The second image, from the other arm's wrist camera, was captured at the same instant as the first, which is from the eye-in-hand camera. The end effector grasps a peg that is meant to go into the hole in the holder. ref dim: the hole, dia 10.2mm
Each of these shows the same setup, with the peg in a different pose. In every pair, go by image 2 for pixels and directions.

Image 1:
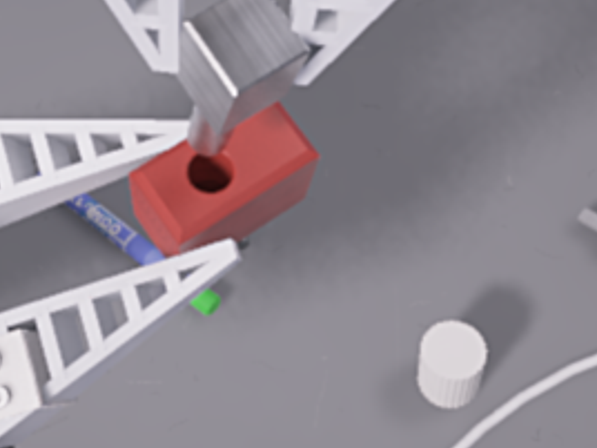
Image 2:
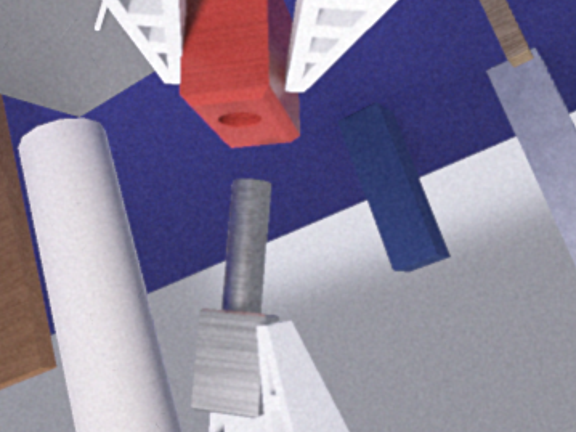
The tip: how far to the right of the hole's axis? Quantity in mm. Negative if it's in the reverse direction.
2.4
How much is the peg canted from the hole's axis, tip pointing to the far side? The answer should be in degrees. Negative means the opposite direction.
-4

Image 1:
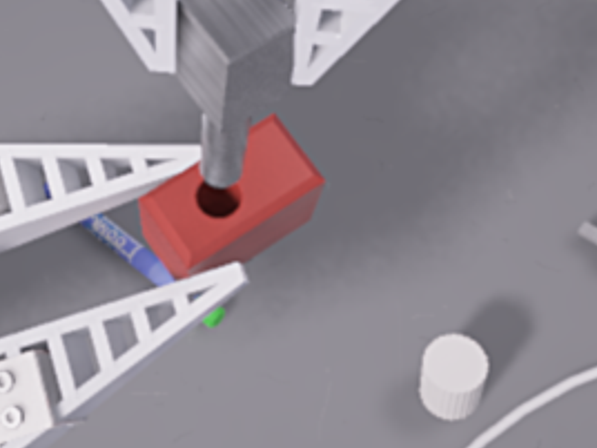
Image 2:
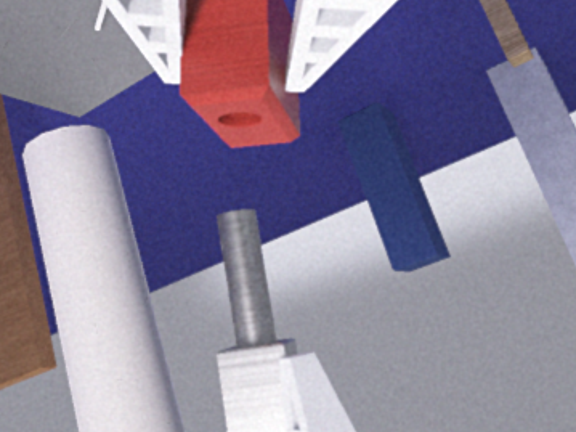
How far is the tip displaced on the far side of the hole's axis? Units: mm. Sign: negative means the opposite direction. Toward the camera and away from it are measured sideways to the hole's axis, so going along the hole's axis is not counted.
-0.6
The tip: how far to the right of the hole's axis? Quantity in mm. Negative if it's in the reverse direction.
-1.2
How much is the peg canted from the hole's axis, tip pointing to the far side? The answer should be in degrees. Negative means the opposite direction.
-4

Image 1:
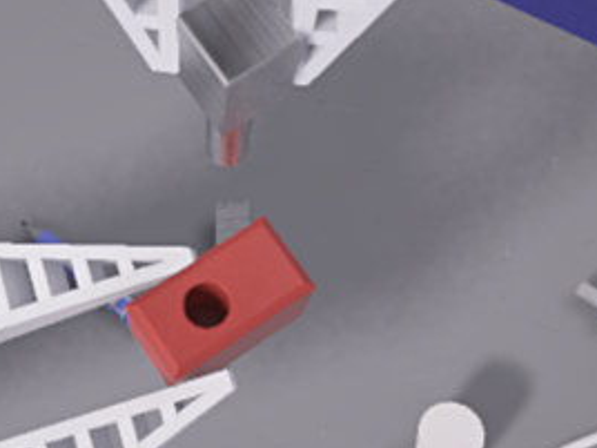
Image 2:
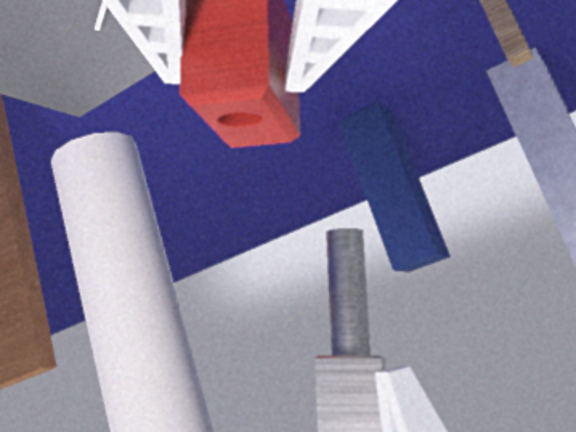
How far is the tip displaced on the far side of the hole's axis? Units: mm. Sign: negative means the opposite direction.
14.1
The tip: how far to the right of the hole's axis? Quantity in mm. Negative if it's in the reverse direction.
23.3
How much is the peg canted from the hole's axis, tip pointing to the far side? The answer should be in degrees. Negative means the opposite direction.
0

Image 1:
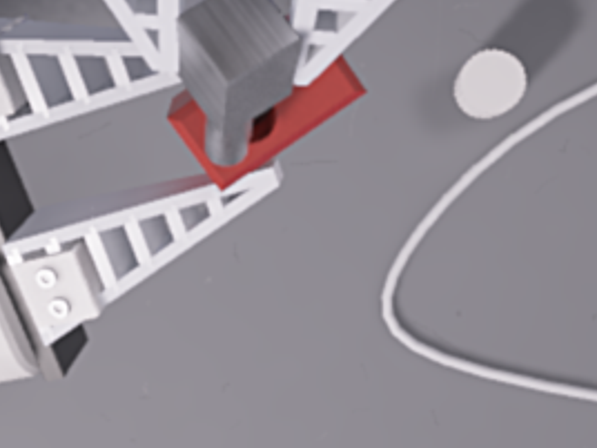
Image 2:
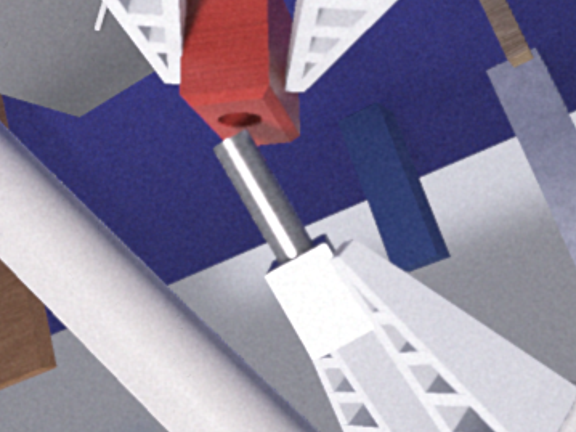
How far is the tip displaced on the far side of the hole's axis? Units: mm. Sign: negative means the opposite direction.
-6.6
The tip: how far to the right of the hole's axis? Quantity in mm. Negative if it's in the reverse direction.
-2.3
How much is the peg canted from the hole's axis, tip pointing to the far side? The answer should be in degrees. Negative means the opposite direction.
-14

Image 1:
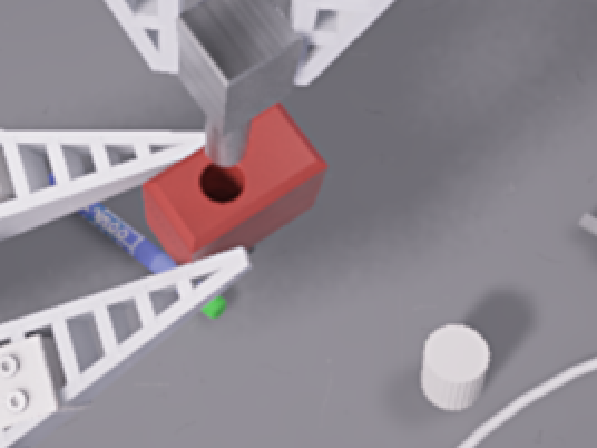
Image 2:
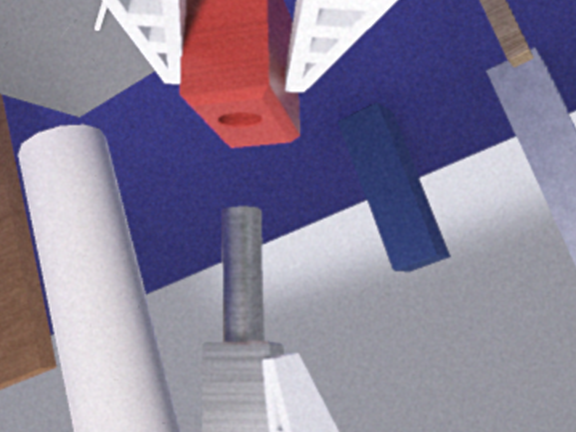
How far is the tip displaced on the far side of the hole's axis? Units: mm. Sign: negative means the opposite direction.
0.0
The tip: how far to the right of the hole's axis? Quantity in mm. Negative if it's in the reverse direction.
0.0
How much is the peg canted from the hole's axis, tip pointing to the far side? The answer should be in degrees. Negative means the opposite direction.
0
